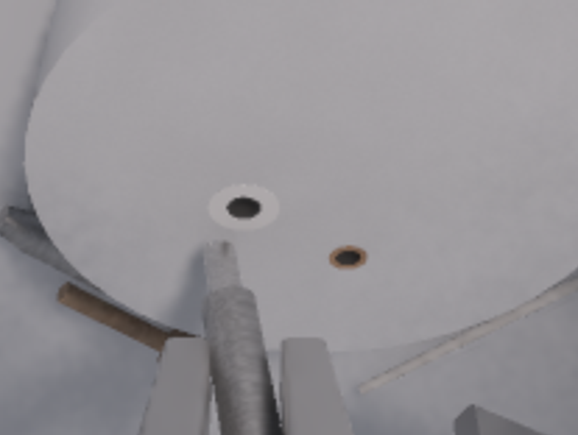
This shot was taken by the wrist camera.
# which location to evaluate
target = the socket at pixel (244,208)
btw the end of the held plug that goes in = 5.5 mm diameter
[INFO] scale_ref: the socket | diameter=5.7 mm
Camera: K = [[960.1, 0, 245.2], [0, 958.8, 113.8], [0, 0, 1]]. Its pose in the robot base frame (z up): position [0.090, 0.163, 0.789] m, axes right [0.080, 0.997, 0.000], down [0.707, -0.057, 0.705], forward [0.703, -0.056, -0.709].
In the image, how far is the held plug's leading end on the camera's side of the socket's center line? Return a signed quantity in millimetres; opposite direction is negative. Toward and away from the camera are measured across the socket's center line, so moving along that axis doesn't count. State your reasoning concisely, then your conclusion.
Tip at (218,247), socket at (244,208)
Gap along the axis ≈ 2.9 mm
Pushed straight in, it lands at (218,233)
Its miss has a component of 26.1 px away from the camera
Scale that way ≈ 3.79 px/mm
Offset = 26.1 / 3.79 = 6.9 mm
=> -6.9
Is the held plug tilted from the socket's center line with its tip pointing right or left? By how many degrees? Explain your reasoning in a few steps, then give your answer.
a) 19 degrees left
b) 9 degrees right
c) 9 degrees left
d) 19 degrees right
Tip at (218,247)
30 mm back along its center line: (247,412)
If it were straight, that would be at (214,414)
The difference has a component of 33.4 px right
At about 6.92 px/mm, that's 33.4 / 6.92 = 4.8 mm
Its rear end leans asin(4.8 / 30) = 9° that way, so its tip points left
=> c
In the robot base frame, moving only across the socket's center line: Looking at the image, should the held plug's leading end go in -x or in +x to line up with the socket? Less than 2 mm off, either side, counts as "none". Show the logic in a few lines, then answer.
Move right ≈ 4.2 mm, along [0.10, 1.00, 0.00]
Move away from the camera ≈ -6.9 mm, along [1.00, -0.10, 0.00]
x: 4.2 × 0.1 + -6.9 × 1.0 = -6.5 mm
=> -x
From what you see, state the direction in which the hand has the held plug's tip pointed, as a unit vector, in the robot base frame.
[-0.02, -0.16, -0.99]
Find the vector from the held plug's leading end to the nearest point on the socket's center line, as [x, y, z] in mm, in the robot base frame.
[-6.4, 4.8, 0.0]
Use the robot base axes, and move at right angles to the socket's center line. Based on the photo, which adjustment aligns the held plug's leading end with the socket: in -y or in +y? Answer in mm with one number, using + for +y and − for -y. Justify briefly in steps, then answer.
Move right ≈ 4.2 mm, along [0.10, 1.00, 0.00]
Move away from the camera ≈ -6.9 mm, along [1.00, -0.10, 0.00]
y: 4.2 × 1.0 + -6.9 × -0.1 = 4.9 mm
=> 4.9
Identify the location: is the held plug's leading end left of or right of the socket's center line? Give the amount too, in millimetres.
left, 4.2 mm
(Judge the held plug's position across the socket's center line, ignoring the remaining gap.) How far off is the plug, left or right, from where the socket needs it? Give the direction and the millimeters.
4.2 mm left
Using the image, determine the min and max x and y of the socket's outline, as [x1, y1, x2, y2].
[226, 196, 261, 219]
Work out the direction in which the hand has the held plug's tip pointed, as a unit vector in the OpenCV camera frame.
[-0.16, -0.70, 0.70]
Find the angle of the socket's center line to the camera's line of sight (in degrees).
50 degrees
